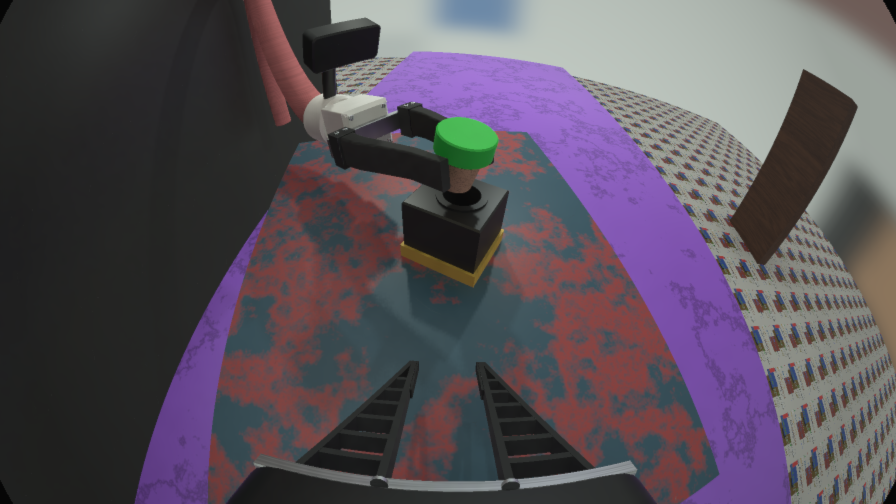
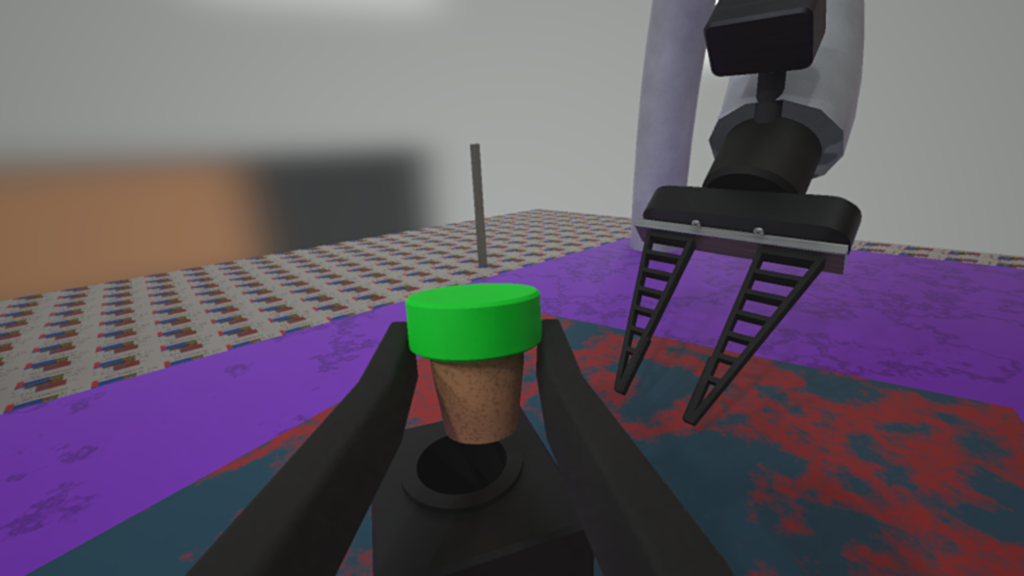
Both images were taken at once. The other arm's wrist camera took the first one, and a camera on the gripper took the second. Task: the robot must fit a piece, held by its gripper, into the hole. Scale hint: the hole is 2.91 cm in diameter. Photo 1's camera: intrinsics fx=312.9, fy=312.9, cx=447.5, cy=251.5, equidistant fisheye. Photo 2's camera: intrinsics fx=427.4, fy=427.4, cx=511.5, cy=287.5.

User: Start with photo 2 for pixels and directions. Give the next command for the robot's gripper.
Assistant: Tilt the piece's top 9.5 degrees toward the camera, pivoting on its lower end. Move the piece 7.1 mm left and 1.8 mm away from the camera. Then push it straight in.
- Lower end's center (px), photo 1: (455, 182)
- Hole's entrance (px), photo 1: (462, 194)
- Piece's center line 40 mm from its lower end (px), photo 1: (467, 134)
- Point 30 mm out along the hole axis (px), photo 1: (465, 159)
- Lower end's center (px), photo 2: (481, 425)
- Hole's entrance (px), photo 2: (462, 460)
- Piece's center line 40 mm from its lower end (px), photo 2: (473, 299)
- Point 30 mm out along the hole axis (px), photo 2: (454, 378)
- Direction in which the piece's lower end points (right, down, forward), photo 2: [0.05, 0.99, 0.15]
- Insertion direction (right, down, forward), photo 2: [0.04, 0.95, 0.31]
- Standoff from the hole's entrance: 13.3 mm
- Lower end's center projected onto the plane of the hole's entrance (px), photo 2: (484, 460)
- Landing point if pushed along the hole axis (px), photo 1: (454, 197)
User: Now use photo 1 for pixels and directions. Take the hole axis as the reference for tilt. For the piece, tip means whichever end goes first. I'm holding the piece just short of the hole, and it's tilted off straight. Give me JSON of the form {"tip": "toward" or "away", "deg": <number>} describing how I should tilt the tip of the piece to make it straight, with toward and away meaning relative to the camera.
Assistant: {"tip": "toward", "deg": 6.2}
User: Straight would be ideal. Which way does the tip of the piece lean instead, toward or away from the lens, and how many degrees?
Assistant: Away from the lens, 6.2°
